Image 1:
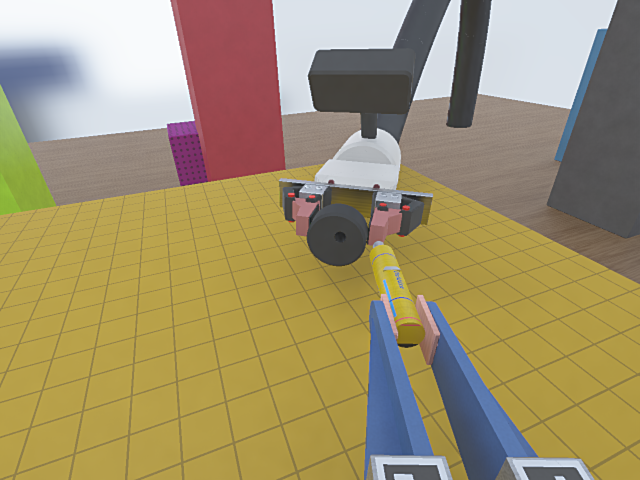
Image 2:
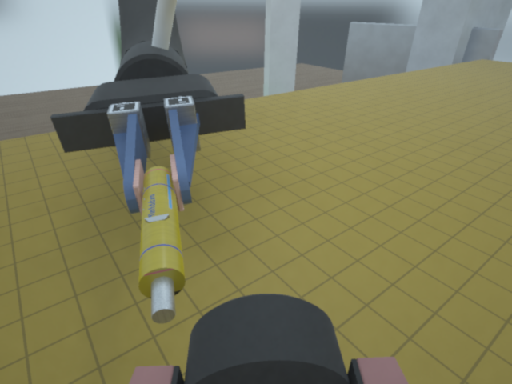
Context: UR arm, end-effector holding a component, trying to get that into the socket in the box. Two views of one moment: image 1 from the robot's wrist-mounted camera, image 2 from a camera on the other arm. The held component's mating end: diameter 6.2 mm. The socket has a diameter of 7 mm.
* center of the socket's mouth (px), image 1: (340, 237)
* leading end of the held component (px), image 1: (378, 245)
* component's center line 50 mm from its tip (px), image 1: (396, 299)
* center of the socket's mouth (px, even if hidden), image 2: (250, 328)
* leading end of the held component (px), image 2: (163, 316)
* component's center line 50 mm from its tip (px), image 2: (159, 207)
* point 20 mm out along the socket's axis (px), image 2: (248, 268)
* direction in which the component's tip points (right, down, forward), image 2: [0.27, 0.53, -0.81]
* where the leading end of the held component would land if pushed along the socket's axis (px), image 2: (159, 334)
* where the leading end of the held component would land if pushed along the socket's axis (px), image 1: (378, 241)
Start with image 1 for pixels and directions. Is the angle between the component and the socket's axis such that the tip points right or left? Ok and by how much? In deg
left, 12°
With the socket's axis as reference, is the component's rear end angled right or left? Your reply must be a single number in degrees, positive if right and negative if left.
12
